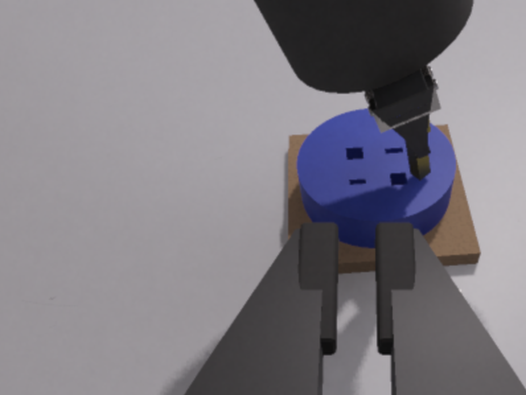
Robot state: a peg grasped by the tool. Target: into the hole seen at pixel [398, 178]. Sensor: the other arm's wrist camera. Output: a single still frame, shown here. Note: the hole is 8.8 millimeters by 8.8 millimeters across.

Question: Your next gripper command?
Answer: Tilt the peg's upper end 10 degrees right and 2 degrees to the far side, pivoting on its tip. Turn it 35 degrees clockwise, as seen from its upper end. Move the peg 11.3 mm left and 2.7 mm to the near side. Then push it straight in.

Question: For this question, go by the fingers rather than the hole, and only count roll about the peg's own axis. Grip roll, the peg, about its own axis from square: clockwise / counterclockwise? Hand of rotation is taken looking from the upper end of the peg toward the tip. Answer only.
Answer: counterclockwise

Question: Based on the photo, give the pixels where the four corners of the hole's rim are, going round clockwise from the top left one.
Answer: (389, 173), (405, 172), (407, 184), (391, 185)

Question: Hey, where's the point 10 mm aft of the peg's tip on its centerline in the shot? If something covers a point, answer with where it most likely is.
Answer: (418, 160)

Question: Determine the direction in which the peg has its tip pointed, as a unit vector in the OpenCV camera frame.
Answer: [0.20, 0.53, 0.82]

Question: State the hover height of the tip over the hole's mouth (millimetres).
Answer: 2.2

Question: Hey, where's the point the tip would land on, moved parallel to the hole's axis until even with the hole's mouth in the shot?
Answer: (420, 176)

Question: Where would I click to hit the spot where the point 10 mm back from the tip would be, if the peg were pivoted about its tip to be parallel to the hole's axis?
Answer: (422, 159)
